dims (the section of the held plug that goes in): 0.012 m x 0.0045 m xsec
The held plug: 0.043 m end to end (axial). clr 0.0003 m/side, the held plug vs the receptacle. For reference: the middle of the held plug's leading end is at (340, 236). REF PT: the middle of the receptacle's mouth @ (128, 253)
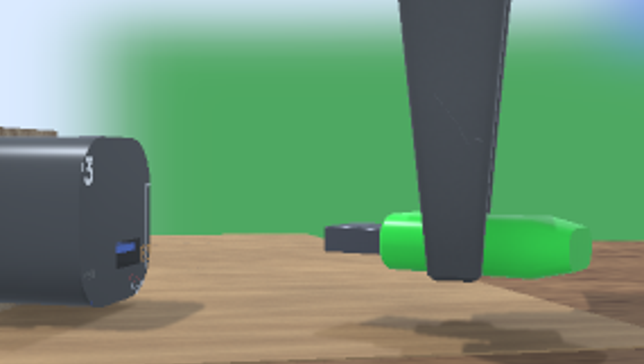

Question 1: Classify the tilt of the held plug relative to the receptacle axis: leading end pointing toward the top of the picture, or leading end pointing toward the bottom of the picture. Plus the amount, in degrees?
2° up

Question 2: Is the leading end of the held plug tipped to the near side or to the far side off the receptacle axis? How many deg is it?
19° to the far side

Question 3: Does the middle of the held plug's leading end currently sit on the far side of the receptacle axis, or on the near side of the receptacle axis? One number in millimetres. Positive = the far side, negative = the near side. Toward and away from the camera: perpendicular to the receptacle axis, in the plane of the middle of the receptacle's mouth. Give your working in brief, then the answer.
Leading end at (340, 236), receptacle at (128, 253)
Gap along the axis ≈ 41.3 mm
Pushed straight in, it lands at (128, 231)
Its miss has a component of 1.5 px to the near side
Scale that way ≈ 1.93 px/mm
Offset = 1.5 / 1.93 = 0.8 mm
Final answer: -0.8

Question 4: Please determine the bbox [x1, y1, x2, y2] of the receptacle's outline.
[116, 237, 140, 269]

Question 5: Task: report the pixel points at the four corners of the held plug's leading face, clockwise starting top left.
(323, 226), (355, 222), (355, 246), (323, 251)

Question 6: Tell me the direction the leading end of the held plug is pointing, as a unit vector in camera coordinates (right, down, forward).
[-0.82, 0.00, 0.57]

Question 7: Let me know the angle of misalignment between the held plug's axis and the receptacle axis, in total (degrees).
19
